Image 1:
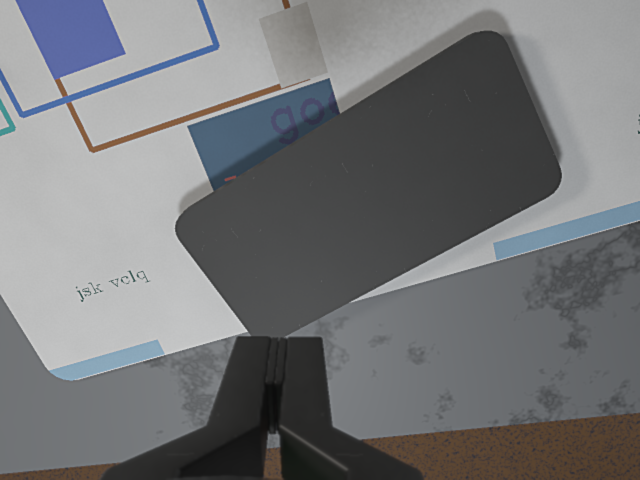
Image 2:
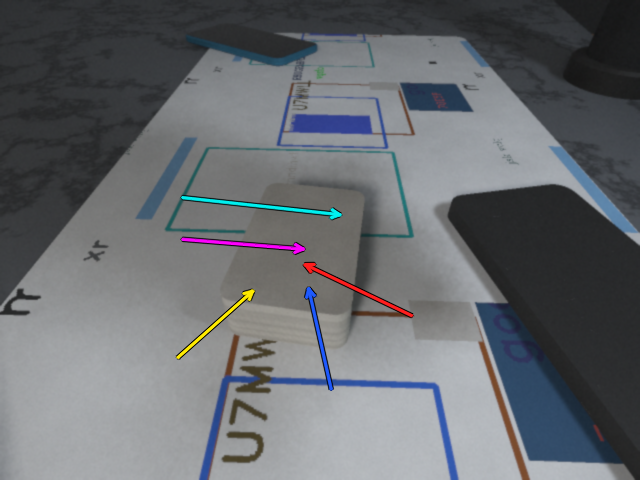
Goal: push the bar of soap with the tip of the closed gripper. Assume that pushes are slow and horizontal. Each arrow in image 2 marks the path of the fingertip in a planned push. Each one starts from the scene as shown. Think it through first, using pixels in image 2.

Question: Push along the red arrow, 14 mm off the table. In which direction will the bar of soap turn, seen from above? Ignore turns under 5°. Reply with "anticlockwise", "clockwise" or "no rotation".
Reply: Center of mass: (302, 255)
Path: (411, 315) to (305, 264)
Looking along the push, its line passes 6 mm left of the center of mass.
Pushing on the left turns it clockwise.
Answer: clockwise

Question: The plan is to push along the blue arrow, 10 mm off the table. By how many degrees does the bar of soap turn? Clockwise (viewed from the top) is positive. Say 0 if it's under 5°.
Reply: Center of mass: (302, 255)
Path: (331, 388) to (308, 288)
The line of the push goes through the center of mass.
That leaves almost no lever to turn it.
Answer: 0

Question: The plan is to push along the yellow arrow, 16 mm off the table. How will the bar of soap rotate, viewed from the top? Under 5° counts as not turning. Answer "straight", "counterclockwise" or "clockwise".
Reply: Center of mass: (302, 255)
Path: (178, 357) to (252, 291)
The line of the push goes through the center of mass.
That leaves almost no lever to turn it.
Answer: straight
